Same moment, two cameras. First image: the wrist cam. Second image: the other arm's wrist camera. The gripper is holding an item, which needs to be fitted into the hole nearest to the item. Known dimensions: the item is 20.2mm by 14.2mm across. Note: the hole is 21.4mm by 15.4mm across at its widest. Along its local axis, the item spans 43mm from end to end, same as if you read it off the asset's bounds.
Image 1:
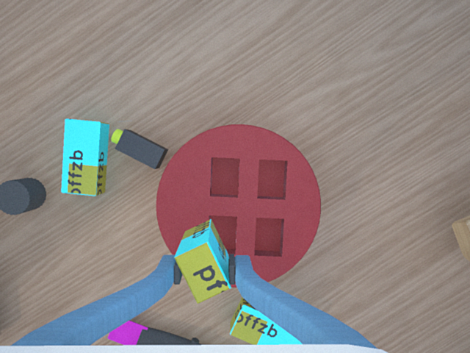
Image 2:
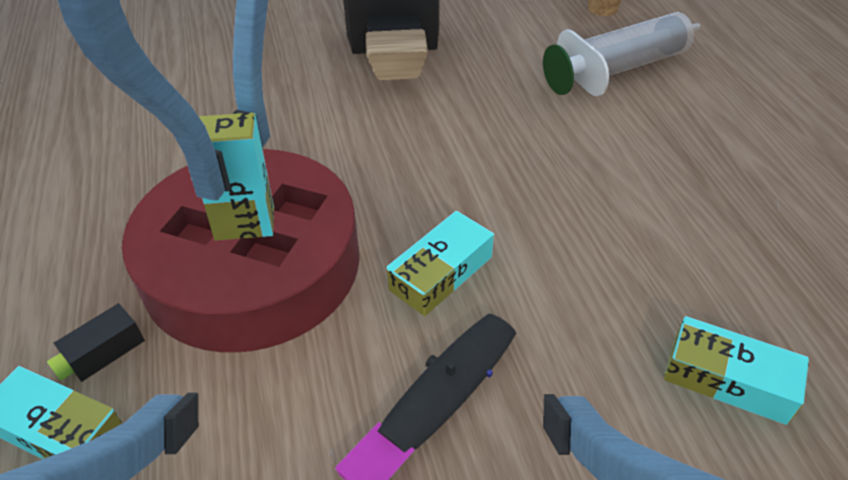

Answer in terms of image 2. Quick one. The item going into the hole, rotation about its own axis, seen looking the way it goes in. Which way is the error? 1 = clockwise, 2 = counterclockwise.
2
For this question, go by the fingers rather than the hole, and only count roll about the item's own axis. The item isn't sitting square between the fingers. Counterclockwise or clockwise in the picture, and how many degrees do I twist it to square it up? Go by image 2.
Clockwise, 26°
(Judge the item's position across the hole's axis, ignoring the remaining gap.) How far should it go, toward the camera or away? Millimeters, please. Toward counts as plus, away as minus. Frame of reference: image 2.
-5.1 mm
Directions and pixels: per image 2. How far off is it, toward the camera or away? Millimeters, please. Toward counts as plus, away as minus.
+5.1 mm
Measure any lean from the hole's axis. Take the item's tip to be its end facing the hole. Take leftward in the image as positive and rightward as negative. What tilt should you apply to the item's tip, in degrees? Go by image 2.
-2°
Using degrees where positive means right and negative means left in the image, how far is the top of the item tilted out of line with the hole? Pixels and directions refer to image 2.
2°
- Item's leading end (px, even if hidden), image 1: [207, 242]
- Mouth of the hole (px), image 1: [222, 235]
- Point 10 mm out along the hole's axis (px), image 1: [221, 239]
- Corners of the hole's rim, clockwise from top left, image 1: [209, 215], [237, 216], [235, 254], [207, 253]
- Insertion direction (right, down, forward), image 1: [0.02, -0.09, 1.00]
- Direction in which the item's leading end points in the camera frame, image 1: [-0.03, -0.09, 1.00]
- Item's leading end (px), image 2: [245, 225]
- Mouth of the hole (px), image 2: [264, 245]
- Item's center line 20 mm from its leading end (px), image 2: [234, 182]
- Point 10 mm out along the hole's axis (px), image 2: [259, 227]
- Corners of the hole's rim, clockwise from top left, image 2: [250, 225], [298, 238], [279, 267], [229, 252]
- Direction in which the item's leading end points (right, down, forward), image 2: [0.00, 0.72, 0.70]
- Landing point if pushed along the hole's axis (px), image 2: [254, 258]
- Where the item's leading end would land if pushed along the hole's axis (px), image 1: [209, 234]
